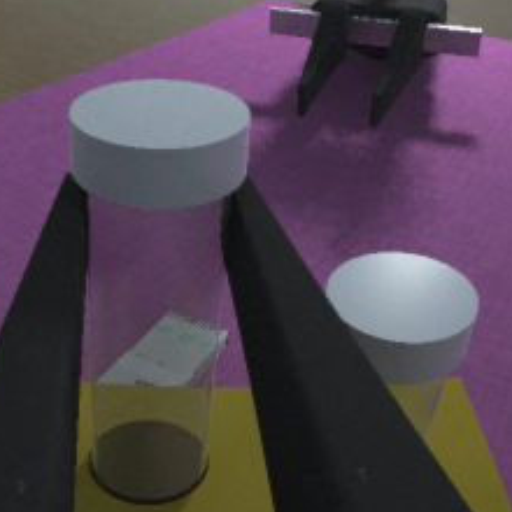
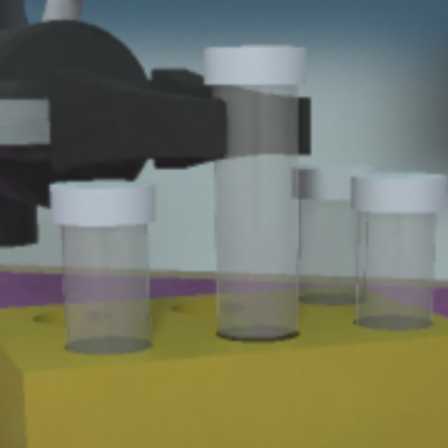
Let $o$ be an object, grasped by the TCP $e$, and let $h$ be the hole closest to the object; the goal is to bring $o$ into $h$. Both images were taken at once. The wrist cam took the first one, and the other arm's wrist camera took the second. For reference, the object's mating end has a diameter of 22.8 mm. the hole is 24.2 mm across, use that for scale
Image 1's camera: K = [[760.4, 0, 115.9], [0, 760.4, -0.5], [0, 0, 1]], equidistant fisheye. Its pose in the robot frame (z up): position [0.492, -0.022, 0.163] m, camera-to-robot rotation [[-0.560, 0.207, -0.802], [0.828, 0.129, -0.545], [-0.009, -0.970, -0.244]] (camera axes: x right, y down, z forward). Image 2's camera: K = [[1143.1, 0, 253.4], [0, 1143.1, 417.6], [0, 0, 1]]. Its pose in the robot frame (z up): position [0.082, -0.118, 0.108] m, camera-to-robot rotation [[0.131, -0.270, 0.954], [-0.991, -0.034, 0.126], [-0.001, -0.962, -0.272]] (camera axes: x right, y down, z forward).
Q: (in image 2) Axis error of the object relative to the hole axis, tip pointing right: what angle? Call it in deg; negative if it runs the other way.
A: 0
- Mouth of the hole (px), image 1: (148, 460)
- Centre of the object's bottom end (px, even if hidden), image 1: (149, 459)
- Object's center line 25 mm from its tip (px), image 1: (152, 372)
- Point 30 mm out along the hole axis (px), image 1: (150, 353)
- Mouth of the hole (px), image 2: (258, 333)
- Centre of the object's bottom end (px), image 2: (257, 332)
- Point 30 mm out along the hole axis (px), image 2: (257, 227)
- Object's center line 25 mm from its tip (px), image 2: (256, 245)
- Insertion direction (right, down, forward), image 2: [0.00, 0.96, 0.27]
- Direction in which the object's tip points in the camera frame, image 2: [0.01, 0.96, 0.28]
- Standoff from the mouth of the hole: 0.2 mm
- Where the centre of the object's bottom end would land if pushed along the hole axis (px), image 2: (257, 333)
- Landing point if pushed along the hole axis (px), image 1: (149, 460)
